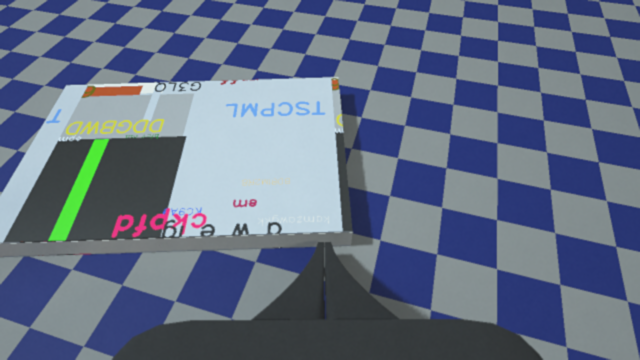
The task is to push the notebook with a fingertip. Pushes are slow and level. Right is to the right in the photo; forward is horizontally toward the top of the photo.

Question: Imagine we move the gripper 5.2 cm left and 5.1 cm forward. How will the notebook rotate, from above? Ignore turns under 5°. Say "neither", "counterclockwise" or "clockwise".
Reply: counterclockwise

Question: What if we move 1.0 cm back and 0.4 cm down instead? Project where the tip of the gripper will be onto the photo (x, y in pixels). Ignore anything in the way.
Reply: (324, 282)
